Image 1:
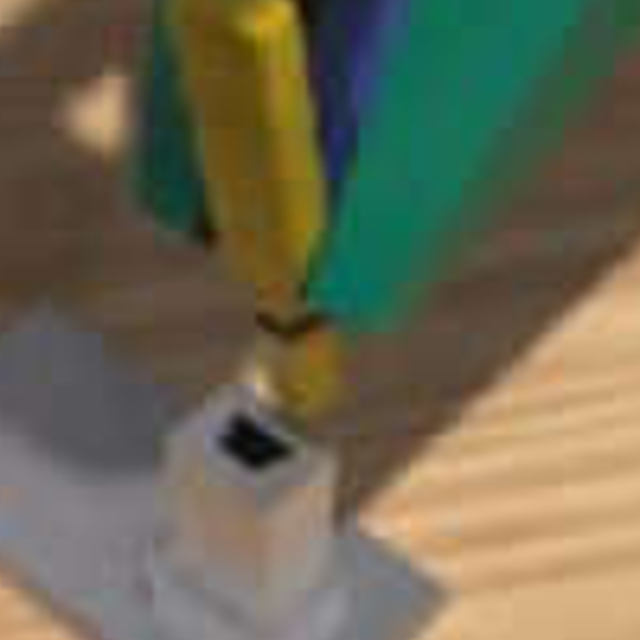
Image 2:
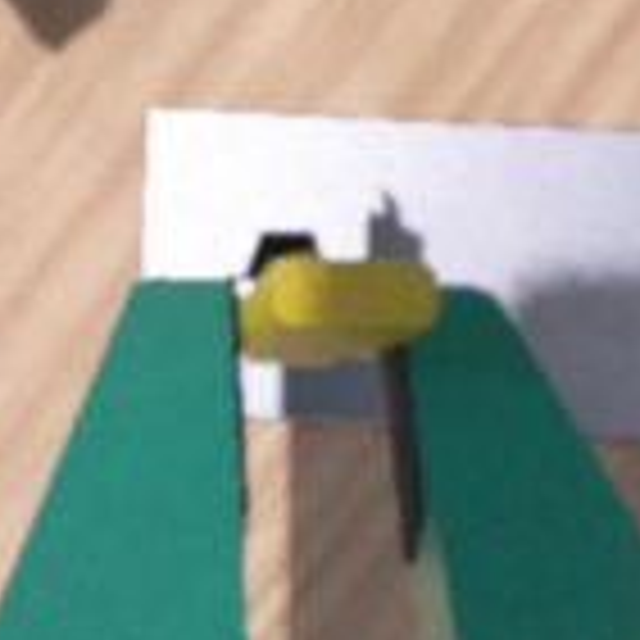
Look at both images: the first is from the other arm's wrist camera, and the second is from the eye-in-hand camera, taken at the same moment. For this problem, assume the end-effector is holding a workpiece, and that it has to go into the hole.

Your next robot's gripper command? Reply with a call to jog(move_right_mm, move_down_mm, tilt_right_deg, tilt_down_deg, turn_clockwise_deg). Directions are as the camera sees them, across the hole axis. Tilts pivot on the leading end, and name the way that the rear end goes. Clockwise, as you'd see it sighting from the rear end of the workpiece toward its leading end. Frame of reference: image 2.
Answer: jog(0.1, -6.7, -5, 8, 1)
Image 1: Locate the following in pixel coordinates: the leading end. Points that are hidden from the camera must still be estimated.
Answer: (301, 396)
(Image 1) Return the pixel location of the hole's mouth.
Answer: (251, 445)
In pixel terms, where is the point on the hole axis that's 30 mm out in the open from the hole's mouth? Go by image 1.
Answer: (260, 169)
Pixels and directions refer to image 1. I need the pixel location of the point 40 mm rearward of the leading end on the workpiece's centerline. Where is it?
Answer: (233, 23)
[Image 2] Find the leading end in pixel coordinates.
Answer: (284, 342)
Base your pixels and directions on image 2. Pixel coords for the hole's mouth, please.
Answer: (286, 256)
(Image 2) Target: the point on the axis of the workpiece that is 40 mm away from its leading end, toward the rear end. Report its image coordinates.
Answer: (350, 295)
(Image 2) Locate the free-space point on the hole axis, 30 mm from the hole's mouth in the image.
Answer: (288, 270)
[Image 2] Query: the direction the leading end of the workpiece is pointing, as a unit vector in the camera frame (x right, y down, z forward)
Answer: [0.01, 0.01, 1.00]
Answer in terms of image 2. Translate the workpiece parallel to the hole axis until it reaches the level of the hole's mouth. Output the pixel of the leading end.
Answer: (284, 341)
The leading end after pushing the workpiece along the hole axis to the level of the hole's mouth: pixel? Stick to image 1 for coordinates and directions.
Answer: (301, 400)
